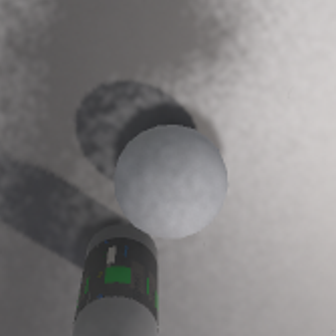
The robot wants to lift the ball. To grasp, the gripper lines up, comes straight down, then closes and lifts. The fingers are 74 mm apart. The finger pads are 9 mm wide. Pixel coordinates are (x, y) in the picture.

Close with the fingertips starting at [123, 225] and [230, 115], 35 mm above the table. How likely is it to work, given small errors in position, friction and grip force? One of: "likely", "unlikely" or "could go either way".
could go either way
